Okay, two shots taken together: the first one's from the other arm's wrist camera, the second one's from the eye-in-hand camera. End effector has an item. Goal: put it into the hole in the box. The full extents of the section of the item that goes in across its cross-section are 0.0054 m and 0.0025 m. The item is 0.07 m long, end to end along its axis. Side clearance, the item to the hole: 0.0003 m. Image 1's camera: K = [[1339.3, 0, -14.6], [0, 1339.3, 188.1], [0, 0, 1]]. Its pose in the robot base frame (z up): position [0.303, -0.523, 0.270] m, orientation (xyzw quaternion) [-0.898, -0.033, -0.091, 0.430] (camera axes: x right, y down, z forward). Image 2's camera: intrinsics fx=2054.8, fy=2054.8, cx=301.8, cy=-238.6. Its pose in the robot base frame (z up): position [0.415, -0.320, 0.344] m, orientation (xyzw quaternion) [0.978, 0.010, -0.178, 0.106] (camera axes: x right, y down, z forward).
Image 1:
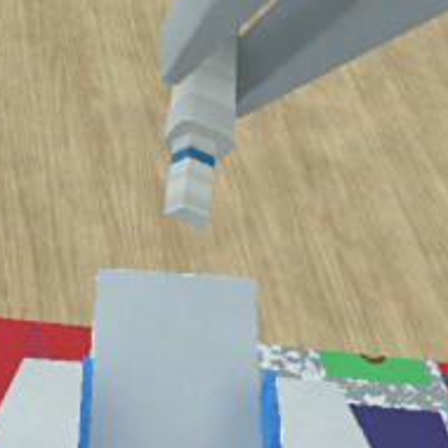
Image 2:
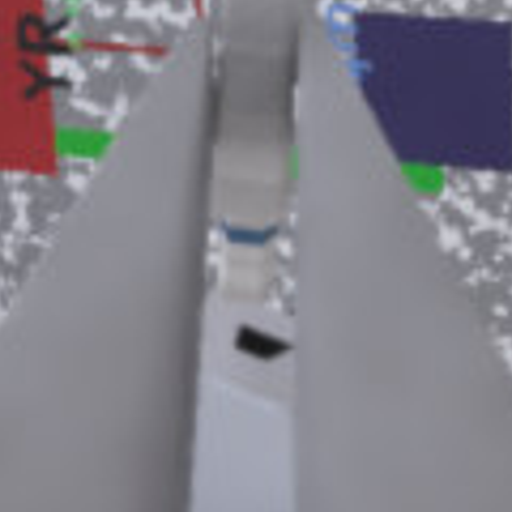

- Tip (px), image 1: x=190, y=217
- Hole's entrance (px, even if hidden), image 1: x=175, y=306
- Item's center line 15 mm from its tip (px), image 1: x=201, y=121
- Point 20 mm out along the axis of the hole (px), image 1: x=176, y=168
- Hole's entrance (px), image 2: x=259, y=344
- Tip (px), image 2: x=243, y=297
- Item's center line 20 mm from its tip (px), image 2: x=253, y=125
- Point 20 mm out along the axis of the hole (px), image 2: x=252, y=176
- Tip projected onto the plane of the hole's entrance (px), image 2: x=246, y=374
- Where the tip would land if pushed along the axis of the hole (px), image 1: x=190, y=284
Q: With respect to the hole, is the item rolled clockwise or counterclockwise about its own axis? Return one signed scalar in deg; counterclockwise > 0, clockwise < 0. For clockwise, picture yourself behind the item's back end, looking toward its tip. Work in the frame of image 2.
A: 23.6
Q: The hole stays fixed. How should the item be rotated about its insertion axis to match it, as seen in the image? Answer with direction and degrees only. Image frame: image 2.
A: clockwise 23.6 degrees
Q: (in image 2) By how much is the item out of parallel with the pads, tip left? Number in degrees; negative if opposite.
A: 3.4
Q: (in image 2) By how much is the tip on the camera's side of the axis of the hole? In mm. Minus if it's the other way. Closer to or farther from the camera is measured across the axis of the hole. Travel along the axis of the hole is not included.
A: 4
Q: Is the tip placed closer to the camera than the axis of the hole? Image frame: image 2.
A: Yes
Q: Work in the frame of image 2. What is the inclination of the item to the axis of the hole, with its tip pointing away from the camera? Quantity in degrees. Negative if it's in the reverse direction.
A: 2.0
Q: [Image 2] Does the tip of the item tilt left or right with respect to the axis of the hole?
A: Left
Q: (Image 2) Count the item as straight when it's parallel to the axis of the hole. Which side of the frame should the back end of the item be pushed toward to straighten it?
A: Left
